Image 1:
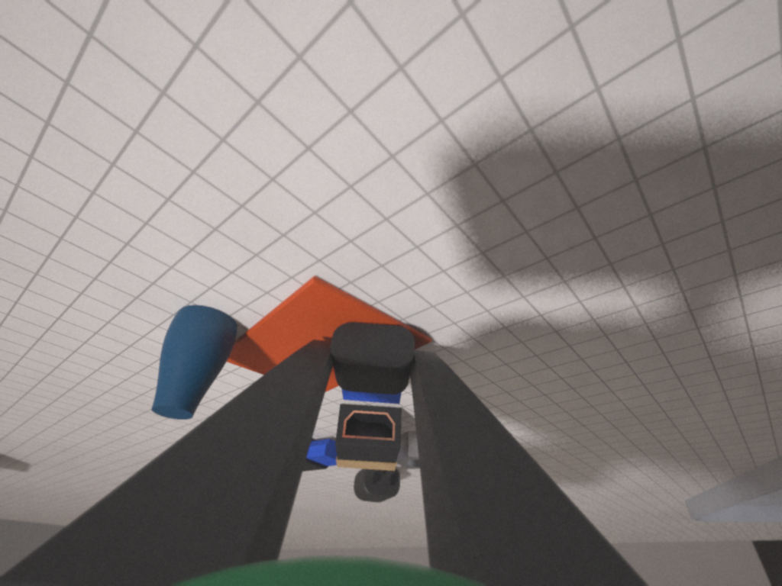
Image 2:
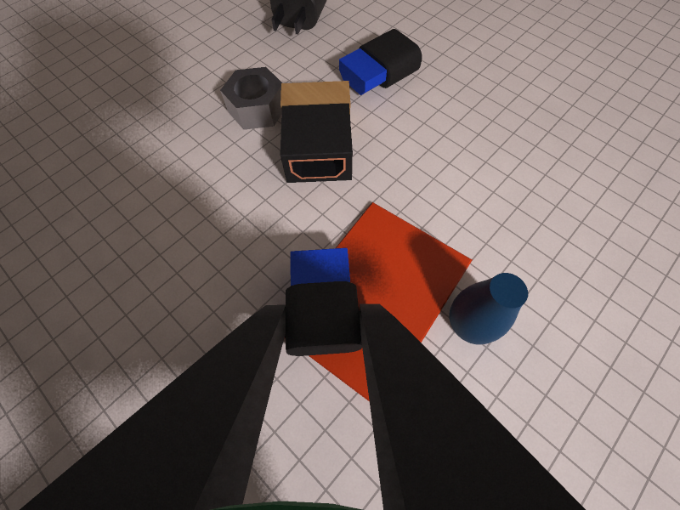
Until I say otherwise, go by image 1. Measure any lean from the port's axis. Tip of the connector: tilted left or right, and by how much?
Right by 2°
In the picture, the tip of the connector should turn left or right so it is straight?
left
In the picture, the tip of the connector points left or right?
right
